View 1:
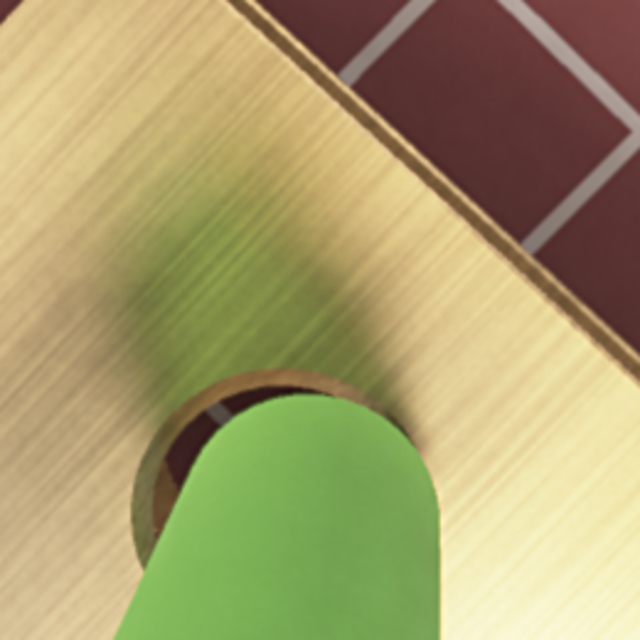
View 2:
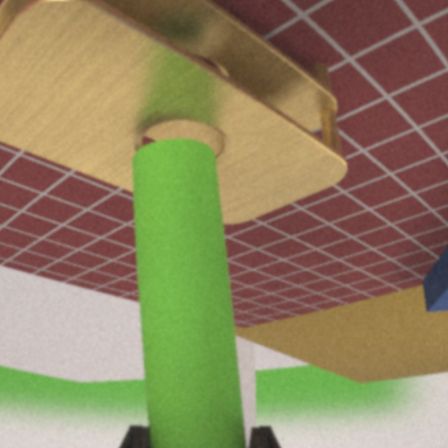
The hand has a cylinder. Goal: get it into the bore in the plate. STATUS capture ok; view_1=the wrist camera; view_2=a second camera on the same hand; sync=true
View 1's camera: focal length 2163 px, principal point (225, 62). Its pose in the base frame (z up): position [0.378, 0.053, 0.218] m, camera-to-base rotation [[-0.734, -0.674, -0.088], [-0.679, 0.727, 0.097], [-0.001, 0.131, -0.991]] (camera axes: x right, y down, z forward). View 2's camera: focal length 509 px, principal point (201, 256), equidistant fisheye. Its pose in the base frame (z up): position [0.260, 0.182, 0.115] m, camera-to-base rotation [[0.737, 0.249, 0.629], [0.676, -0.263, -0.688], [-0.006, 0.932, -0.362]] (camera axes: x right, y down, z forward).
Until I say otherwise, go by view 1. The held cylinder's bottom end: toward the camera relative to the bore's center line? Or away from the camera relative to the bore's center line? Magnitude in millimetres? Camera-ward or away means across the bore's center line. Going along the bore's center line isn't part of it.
0 mm
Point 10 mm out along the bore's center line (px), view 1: (284, 556)
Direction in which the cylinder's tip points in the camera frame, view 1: [0.10, -0.06, 0.99]
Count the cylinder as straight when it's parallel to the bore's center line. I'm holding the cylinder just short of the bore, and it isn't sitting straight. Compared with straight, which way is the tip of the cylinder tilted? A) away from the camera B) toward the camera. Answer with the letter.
A
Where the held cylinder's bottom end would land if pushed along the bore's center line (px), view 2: (174, 149)
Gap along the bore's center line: 3 mm
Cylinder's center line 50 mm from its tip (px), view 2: (190, 354)
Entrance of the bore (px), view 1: (281, 514)
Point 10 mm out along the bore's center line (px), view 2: (182, 181)
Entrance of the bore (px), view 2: (183, 148)
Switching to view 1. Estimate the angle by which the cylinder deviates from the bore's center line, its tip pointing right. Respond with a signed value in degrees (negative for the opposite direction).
5
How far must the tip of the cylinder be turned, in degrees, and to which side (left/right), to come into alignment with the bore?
5 degrees, left
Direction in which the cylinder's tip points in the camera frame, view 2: [-0.09, -0.95, 0.29]
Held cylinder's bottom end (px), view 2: (173, 159)
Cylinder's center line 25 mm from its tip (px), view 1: (290, 616)
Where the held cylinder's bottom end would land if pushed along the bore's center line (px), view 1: (309, 510)
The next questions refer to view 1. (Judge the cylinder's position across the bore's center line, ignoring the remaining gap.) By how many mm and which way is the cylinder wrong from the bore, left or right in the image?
2 mm right
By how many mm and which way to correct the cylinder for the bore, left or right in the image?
2 mm left
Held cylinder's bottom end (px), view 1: (310, 523)
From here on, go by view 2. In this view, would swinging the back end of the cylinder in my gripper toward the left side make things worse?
No
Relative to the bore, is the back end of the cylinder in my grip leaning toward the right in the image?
Yes
